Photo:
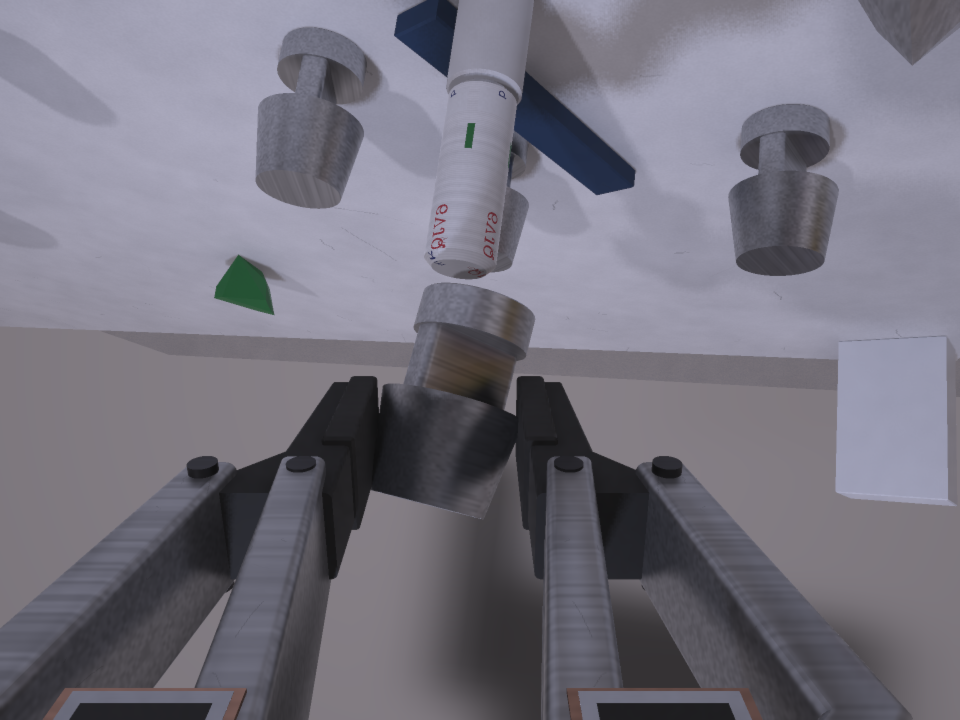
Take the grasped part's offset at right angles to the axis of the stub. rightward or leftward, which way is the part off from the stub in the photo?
rightward
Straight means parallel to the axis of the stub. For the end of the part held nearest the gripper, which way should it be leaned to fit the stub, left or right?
right
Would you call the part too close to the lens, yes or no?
Yes
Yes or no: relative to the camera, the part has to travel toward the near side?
No
